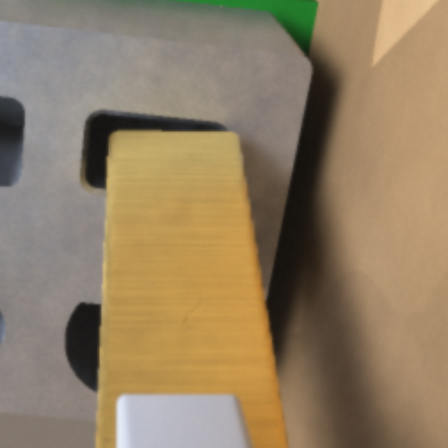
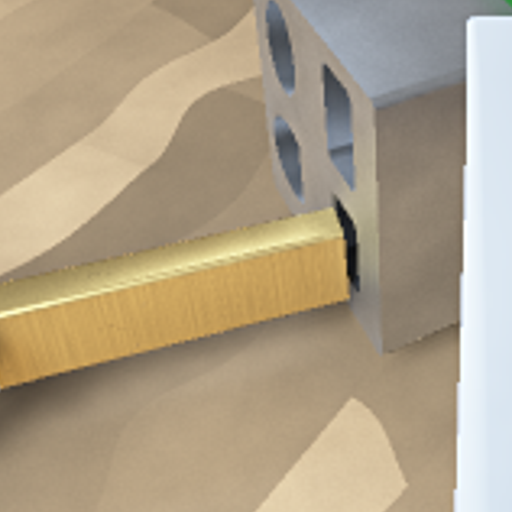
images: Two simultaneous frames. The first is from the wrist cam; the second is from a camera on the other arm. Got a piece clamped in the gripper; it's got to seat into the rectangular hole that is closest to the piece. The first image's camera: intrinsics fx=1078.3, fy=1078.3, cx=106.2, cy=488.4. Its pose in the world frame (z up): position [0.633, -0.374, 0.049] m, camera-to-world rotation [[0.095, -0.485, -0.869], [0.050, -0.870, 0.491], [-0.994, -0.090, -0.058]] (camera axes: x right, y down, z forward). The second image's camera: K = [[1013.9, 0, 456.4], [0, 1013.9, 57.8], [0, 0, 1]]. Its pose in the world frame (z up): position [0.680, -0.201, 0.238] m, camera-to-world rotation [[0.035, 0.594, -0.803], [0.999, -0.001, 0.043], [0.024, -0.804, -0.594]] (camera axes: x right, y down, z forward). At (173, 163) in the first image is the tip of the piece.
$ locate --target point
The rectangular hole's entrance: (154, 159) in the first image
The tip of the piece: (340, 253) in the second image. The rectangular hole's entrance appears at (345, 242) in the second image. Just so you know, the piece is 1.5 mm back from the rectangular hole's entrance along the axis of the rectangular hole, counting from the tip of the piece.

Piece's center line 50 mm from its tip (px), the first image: (181, 313)
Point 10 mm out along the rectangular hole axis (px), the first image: (156, 174)
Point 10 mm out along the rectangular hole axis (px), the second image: (311, 255)
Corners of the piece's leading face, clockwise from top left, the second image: (331, 204), (343, 233), (349, 301), (338, 271)
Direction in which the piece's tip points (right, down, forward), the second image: [0.94, -0.18, 0.29]
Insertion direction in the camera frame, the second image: [0.87, -0.28, 0.41]
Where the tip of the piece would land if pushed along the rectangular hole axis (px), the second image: (345, 251)
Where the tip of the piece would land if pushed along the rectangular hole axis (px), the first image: (172, 161)

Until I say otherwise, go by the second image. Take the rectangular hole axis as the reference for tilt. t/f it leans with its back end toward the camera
false

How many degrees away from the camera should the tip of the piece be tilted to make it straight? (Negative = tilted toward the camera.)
7°

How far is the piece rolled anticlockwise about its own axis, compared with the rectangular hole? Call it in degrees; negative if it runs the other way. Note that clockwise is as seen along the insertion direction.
6

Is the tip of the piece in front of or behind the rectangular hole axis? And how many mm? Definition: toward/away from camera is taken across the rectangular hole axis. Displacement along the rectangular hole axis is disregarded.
Behind, 2.7 mm

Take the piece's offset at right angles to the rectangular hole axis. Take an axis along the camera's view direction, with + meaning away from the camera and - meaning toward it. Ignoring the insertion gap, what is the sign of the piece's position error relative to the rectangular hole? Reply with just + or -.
+

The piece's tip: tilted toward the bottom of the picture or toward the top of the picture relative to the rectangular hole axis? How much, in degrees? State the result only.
Down, 8°

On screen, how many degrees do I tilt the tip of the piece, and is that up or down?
8°, up
